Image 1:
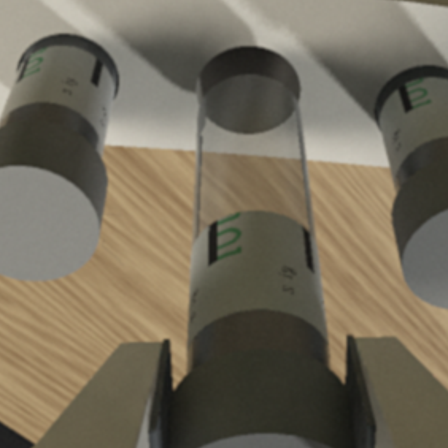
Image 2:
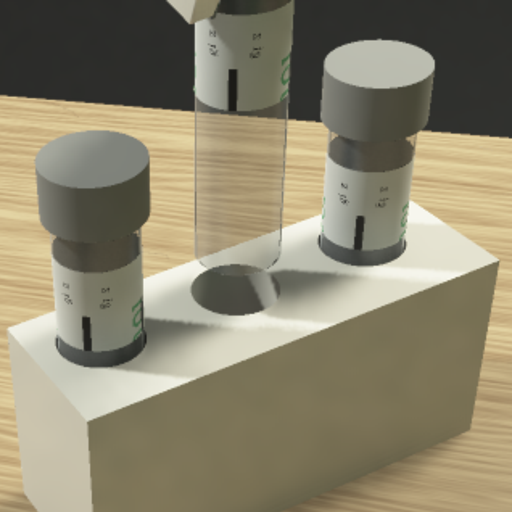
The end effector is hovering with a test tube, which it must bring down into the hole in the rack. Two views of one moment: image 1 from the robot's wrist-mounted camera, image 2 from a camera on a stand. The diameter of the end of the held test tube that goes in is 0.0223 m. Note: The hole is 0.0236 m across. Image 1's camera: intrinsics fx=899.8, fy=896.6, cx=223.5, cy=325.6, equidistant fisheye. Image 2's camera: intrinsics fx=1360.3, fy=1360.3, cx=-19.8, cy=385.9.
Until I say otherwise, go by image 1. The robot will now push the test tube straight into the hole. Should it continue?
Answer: Yes. It's lined up and straight, so slide it straight in.
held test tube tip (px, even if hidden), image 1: (249, 116)
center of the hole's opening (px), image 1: (248, 91)
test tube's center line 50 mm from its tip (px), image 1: (255, 270)
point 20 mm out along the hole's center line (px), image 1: (250, 139)
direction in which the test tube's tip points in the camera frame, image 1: [0.00, -0.71, 0.71]
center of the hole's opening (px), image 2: (235, 289)
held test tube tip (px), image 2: (237, 253)
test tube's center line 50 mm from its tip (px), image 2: (241, 79)
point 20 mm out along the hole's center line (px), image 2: (237, 225)
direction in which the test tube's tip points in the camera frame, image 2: [0.10, 0.77, 0.63]
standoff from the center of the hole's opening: 11.4 mm
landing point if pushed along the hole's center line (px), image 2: (236, 289)
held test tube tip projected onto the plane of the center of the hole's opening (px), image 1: (248, 90)
